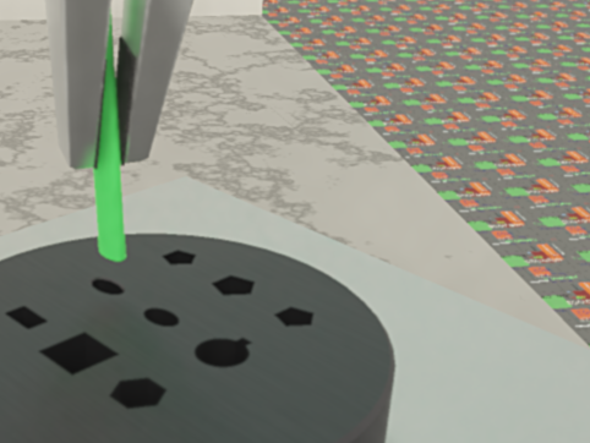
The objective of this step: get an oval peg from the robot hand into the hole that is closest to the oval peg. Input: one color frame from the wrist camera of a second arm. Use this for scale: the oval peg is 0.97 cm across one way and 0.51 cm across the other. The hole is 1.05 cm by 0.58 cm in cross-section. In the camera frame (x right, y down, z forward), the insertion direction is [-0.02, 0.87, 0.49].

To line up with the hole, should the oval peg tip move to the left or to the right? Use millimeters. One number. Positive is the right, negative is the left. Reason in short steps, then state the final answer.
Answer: Leading end at [112, 254], hole at [107, 285]
Gap along the axis ≈ 9.5 mm
Pushed straight in, it lands at [113, 289]
Its miss has a component of 5.9 px to the right
Scale that way ≈ 4.05 px/mm
Offset = 5.9 / 4.05 = 1.5 mm
Final answer: -1.5

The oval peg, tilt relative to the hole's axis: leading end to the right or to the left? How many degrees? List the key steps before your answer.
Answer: Leading end at [112, 254]
30 mm back along its center line: [104, 136]
If it were straight, that would be at [109, 136]
The difference has a component of 4.6 px to the left
At about 4.42 px/mm, that's 4.6 / 4.42 = 1.0 mm
Its rear end leans asin(1.0 / 30) = 2° that way, so its leading end points to the right
Final answer: Right, 2°

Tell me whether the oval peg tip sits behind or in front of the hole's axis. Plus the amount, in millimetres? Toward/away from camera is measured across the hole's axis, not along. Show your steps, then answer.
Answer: Leading end at [112, 254], hole at [107, 285]
Gap along the axis ≈ 9.5 mm
Pushed straight in, it lands at [113, 289]
Its miss has a component of 3.4 px toward the viewer
Scale that way ≈ 1.91 px/mm
Offset = 3.4 / 1.91 = 1.8 mm
Final answer: In front, 1.8 mm

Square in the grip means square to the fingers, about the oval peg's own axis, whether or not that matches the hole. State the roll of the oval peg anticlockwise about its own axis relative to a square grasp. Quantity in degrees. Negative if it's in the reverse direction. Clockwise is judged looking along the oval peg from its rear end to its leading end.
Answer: 10

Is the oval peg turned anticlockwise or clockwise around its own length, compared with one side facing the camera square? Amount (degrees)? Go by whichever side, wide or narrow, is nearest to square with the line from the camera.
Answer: Anticlockwise, 28°
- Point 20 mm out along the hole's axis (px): [105, 211]
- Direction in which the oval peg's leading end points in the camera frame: [0.02, 0.87, 0.49]
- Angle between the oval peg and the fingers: 17°
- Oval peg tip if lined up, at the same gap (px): [106, 251]
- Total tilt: 2°
